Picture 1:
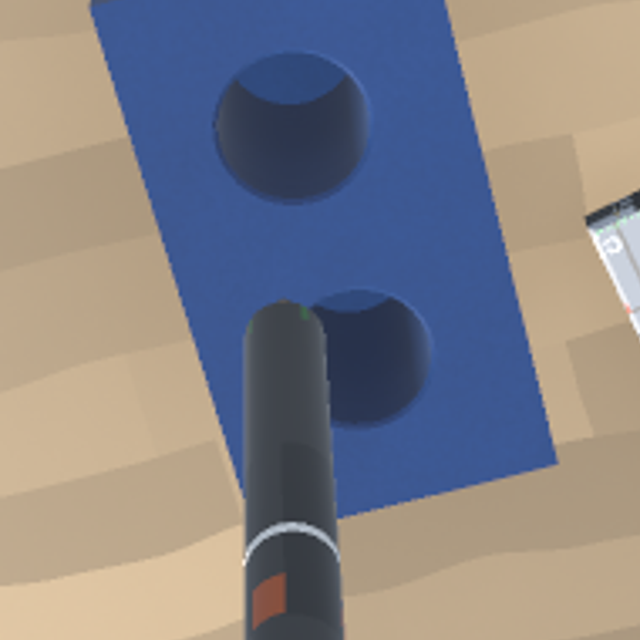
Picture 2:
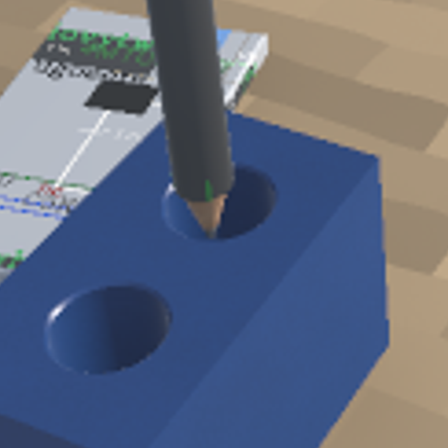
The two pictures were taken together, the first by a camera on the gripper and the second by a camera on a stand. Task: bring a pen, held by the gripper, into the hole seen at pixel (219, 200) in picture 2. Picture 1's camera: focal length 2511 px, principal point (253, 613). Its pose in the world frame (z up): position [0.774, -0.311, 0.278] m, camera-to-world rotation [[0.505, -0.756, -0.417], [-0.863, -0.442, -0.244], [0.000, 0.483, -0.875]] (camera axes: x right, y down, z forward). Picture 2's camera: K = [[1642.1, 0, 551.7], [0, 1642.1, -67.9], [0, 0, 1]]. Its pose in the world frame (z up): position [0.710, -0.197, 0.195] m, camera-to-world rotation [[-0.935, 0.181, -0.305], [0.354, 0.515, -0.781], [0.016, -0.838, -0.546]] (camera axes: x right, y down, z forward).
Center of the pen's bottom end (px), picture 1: (283, 301)
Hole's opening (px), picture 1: (358, 359)
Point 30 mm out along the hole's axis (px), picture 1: (370, 487)
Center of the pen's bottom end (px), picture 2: (211, 236)
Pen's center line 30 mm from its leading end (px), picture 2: (186, 55)
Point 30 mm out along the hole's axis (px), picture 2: (197, 26)
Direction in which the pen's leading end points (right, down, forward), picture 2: [-0.01, 0.84, 0.54]
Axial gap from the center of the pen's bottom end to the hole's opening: 3.8 mm
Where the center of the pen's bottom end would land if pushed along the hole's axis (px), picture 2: (213, 257)
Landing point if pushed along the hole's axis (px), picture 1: (283, 287)
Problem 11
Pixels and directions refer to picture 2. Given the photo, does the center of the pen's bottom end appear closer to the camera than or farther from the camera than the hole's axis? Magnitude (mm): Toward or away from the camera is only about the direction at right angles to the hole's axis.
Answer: Closer, 11.0 mm
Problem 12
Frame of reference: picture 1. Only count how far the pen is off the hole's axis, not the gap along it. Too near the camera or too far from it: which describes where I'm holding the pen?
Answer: Too near the camera.
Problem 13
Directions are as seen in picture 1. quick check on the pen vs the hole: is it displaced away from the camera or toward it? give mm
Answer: toward the camera, 8.5 mm
